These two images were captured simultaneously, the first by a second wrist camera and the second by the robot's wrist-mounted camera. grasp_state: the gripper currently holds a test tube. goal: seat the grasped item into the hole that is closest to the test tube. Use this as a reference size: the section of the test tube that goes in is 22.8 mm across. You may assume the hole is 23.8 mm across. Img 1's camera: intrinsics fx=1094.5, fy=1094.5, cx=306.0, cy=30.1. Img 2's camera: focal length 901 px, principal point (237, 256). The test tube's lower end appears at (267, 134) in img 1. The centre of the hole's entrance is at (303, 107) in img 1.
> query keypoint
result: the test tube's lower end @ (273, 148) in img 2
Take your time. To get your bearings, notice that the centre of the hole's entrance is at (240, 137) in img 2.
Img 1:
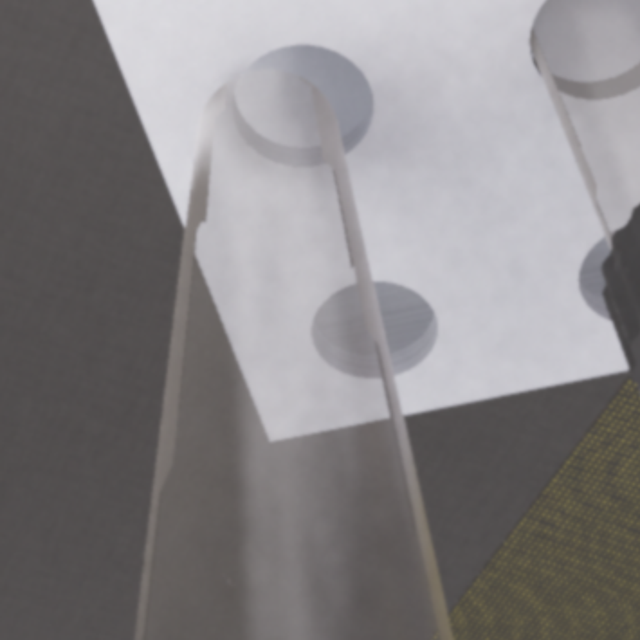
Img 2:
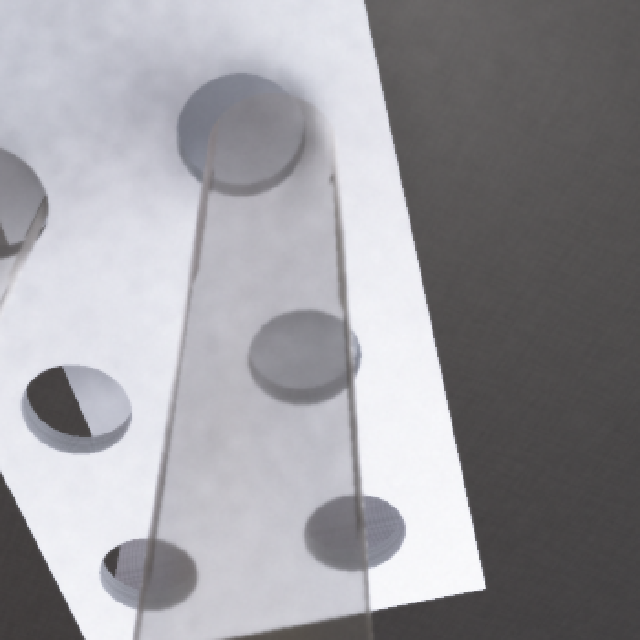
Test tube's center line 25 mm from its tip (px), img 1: (271, 200)
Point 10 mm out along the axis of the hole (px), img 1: (302, 139)
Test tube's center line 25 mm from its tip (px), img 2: (269, 232)
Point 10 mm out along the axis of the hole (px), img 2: (241, 156)
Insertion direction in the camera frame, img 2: [0.00, -0.45, 0.89]
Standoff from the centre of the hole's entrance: 7.7 mm
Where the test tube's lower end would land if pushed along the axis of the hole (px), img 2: (271, 134)
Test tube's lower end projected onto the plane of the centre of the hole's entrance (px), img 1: (269, 110)

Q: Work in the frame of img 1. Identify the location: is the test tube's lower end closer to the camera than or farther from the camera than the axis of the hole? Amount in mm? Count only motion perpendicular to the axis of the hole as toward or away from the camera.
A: 0.8 mm farther

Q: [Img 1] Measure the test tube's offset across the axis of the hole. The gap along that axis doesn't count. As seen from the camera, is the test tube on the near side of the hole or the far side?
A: far

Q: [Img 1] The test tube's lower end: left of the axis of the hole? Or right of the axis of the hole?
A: Left

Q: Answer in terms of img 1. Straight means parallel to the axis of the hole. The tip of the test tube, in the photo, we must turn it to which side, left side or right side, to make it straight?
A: right

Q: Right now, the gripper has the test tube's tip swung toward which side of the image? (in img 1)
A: Left

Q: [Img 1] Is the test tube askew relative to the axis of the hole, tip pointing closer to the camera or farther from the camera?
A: Farther
